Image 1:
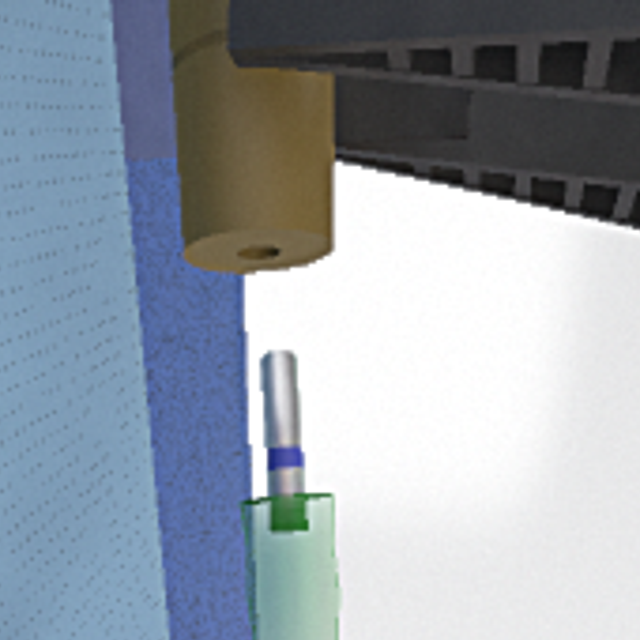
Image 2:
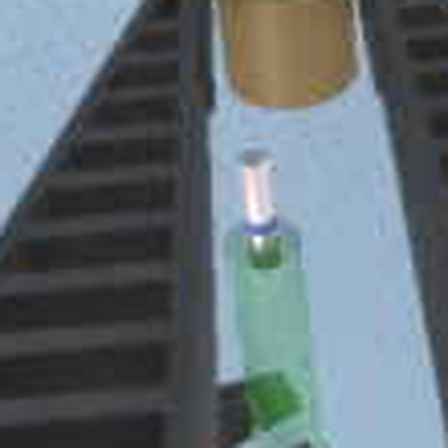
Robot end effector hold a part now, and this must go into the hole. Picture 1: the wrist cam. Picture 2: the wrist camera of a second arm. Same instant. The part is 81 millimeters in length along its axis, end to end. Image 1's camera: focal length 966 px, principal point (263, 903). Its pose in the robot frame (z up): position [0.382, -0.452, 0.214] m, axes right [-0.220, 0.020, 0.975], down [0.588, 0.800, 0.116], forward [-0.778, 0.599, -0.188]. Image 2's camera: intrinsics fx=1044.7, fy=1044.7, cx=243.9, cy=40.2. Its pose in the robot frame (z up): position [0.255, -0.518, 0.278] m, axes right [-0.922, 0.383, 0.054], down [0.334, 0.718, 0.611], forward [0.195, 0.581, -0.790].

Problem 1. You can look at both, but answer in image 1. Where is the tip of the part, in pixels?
(278, 352)

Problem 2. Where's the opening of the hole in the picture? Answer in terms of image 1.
(259, 253)

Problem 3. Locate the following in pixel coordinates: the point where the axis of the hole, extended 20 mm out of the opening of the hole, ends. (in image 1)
(267, 480)

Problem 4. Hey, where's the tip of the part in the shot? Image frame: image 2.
(252, 158)

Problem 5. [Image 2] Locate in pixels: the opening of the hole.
(291, 70)

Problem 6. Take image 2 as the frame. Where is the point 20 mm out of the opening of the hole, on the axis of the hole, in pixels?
(306, 205)

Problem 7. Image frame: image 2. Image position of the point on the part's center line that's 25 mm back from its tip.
(272, 316)

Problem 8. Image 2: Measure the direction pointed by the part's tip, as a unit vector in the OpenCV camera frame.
[-0.10, -0.85, -0.51]

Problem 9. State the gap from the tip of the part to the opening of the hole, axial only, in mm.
9.5

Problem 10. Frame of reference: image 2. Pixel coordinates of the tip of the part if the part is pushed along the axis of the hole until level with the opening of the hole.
(242, 90)

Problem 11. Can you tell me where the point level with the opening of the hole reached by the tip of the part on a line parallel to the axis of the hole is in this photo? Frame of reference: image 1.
(274, 232)

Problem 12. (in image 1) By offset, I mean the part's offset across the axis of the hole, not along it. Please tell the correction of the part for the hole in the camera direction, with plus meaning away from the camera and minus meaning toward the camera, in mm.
+6.0 mm

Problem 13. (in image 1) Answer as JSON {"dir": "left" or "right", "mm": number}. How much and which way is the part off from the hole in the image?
{"dir": "right", "mm": 1.5}

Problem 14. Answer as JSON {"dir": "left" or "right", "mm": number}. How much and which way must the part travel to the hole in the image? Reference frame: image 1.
{"dir": "left", "mm": 1.5}

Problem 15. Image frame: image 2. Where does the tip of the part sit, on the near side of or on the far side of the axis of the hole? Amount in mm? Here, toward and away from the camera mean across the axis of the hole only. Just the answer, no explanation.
2.6 mm to the near side

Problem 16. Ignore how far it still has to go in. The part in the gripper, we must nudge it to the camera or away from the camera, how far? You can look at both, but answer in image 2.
Away from the camera, 2.6 mm.
